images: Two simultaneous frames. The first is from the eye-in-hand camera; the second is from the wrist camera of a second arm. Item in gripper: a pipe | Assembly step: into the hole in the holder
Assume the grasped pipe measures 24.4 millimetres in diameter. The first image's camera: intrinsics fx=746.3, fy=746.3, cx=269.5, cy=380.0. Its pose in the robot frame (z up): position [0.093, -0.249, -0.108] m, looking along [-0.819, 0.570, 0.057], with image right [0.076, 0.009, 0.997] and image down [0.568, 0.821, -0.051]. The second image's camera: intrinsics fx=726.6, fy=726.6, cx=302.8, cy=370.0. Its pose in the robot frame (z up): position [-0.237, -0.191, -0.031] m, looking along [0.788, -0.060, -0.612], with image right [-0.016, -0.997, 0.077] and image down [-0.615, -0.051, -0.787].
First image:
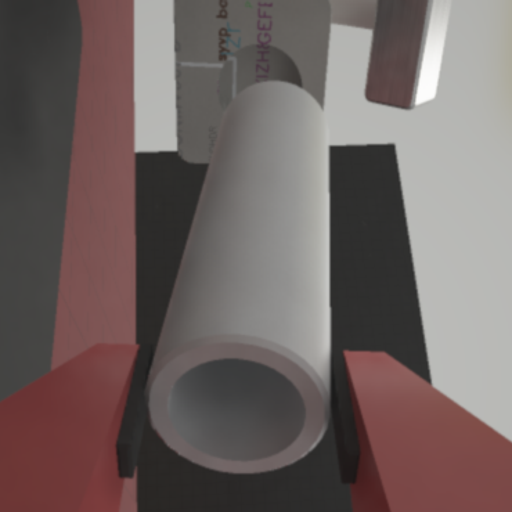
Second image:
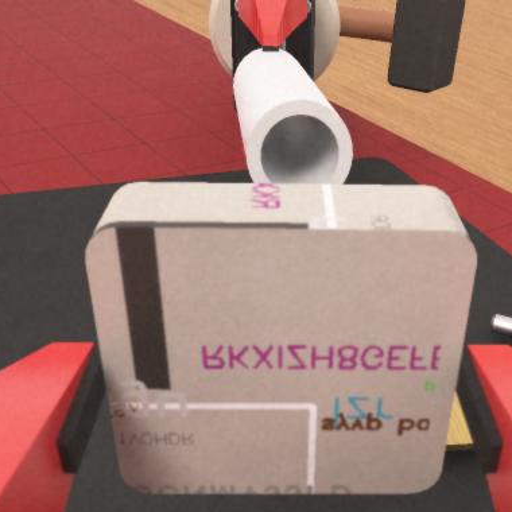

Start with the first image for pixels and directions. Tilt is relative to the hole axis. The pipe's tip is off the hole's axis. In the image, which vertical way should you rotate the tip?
Down
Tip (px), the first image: (274, 136)
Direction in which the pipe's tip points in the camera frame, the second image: [0.12, 0.51, -0.85]
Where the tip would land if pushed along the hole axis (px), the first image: (270, 70)
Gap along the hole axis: 65 mm
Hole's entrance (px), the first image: (259, 89)
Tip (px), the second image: (300, 155)
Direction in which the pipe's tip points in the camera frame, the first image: [0.06, -0.64, 0.77]
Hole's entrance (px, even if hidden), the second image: (271, 304)
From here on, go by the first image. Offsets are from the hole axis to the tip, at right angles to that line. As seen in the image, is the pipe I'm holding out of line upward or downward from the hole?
upward
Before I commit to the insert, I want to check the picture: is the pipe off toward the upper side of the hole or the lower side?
It's off toward the upper side in the picture.
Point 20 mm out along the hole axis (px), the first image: (260, 107)
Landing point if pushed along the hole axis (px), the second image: (307, 289)
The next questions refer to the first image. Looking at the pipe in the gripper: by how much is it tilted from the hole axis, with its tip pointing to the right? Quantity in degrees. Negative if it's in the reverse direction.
+4.2
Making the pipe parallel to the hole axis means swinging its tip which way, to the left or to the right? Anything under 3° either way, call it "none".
Left
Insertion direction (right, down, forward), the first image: [-0.01, -0.57, 0.82]
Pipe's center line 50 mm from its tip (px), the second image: (280, 111)
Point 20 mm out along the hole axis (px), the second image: (273, 250)
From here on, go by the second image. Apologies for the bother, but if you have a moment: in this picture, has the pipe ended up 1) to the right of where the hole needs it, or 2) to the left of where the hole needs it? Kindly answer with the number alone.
1
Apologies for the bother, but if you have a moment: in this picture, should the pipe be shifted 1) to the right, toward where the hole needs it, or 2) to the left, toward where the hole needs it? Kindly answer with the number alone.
2
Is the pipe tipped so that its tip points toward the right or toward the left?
Its tip points toward the right.
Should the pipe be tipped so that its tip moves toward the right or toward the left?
Its tip should move toward the left.
